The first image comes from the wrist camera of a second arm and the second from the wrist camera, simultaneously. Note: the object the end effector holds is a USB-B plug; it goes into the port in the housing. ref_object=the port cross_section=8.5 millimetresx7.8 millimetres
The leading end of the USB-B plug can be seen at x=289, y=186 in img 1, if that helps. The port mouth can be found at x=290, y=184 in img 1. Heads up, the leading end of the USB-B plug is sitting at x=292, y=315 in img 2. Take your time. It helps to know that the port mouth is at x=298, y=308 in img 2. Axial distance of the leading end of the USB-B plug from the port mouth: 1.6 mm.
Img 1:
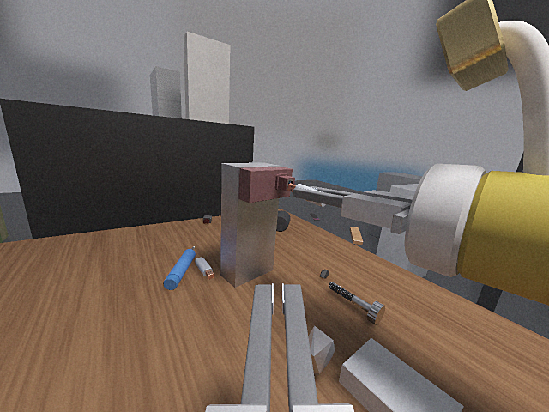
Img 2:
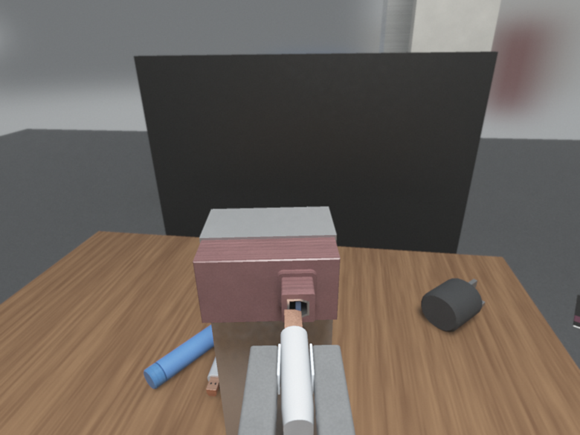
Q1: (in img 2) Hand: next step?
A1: Swing the USB-B plug's tail end 6° nearer to the camera, pivoting on its leading end. Move the USB-B plug 2.6 mm to the right and 2.4 mm nearer to the camera. Then guide it straight in.

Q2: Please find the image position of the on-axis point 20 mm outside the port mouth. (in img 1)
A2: x=303, y=187

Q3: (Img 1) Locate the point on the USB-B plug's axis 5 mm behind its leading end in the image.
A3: x=292, y=187

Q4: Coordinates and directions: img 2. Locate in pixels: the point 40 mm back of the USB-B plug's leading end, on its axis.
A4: x=297, y=402

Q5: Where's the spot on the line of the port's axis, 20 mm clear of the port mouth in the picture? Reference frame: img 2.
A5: x=300, y=342

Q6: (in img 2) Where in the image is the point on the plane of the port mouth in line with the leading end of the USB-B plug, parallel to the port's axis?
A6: x=292, y=313

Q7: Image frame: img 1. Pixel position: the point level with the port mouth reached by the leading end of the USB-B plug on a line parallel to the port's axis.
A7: x=288, y=186
